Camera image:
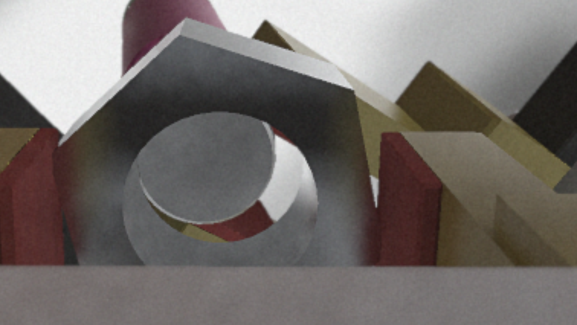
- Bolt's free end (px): (205, 159)
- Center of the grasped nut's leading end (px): (220, 164)
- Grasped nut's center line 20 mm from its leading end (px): (220, 206)
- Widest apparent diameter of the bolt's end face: 135 px
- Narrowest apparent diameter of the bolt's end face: 126 px
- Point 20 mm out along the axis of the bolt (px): (218, 204)
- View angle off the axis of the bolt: 19°
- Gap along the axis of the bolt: 11.1 mm
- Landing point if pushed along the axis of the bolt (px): (213, 142)
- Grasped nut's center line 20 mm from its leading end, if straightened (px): (236, 215)
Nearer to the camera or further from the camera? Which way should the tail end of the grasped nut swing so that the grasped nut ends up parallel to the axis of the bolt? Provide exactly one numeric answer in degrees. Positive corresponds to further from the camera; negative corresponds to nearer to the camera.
5
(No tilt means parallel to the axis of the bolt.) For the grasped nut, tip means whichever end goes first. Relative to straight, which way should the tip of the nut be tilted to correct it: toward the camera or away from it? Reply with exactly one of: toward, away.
toward
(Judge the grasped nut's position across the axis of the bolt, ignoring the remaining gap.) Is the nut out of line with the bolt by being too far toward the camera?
Yes
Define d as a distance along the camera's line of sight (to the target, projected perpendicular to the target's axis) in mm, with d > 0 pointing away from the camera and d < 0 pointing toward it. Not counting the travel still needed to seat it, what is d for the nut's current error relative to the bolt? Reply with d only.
-2.4
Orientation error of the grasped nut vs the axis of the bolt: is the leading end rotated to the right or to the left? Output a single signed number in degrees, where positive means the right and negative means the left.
5
